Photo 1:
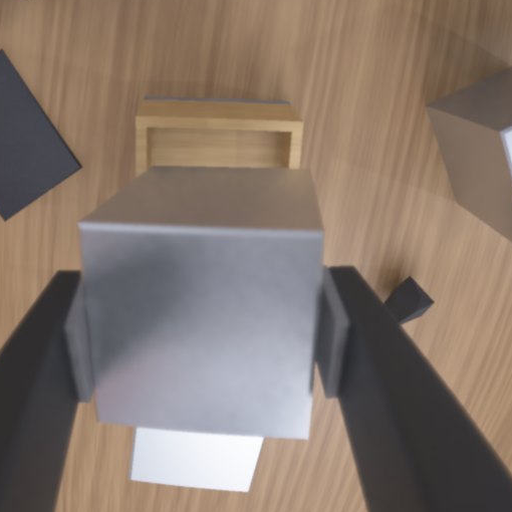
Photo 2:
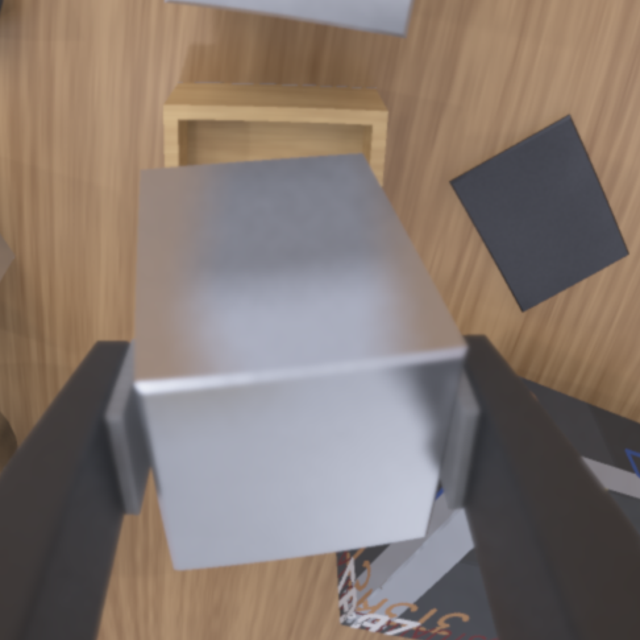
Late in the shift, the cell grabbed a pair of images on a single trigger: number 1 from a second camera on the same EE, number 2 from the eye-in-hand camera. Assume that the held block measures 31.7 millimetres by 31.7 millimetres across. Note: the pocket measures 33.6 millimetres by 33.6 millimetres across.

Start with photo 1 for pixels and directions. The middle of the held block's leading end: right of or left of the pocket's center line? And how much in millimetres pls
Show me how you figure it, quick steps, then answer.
Leading end at [230, 241], pocket at [216, 197]
Gap along the axis ≈ 20.6 mm
Pushed straight in, it lands at [226, 203]
Its miss has a component of 8.9 px right
Scale that way ≈ 4.17 px/mm
Offset = 8.9 / 4.17 = 2.1 mm
Answer: right, 2.1 mm
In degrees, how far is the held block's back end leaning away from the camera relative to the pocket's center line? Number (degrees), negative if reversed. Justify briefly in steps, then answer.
Leading end at [230, 241]
30 mm back along its center line: [211, 300]
If it were straight, that would be at [239, 325]
The difference has a component of 24.9 px toward the camera
At about 5.24 px/mm, that's 24.9 / 5.24 = 4.8 mm
Its back end leans asin(4.8 / 30) = 9° that way, so its leading end points away from the camera
Answer: -9
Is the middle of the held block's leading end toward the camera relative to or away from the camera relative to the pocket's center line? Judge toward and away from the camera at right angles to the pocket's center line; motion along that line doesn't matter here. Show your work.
Photo 1: leading end at [230, 241], pocket at [216, 197]
Photo 2: leading end at [255, 252], pocket at [272, 212]
Let g be the gap along the axis, d the offset away from photo 1's camera, and s the offset to the right in photo 1
s ≈ 2.1 mm
In photo 1 it looks 9.5 mm out along the axis: 0.37 g + 0.93 d - 0.02 s = 9.5
In photo 2 it looks 6.2 mm out along the axis: 0.37 g - 0.92 d + 0.13 s = 6.2
Solving: g = 20.9 mm, d = 2.0 mm
Answer: away
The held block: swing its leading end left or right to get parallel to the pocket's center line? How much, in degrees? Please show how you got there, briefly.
Leading end at [230, 241]
30 mm back along its center line: [211, 300]
If it were straight, that would be at [239, 325]
The difference has a component of 25.8 px left
At about 6.35 px/mm, that's 25.8 / 6.35 = 4.1 mm
Its back end leans asin(4.1 / 30) = 8° that way, so its leading end points right
Answer: left, 8°
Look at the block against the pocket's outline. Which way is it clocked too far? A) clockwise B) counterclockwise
B
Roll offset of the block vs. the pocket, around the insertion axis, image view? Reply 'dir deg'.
ccw 3
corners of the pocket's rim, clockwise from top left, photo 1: [146, 126], [292, 131], [280, 260], [147, 257]
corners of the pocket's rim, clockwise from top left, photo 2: [177, 119], [372, 124], [359, 297], [182, 292]
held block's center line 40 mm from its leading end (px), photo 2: [299, 451]
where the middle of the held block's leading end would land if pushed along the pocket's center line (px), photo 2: [259, 203]
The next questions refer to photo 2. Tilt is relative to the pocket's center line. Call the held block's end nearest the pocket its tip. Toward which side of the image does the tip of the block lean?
Left
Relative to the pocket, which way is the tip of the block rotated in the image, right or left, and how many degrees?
Left, 9 degrees
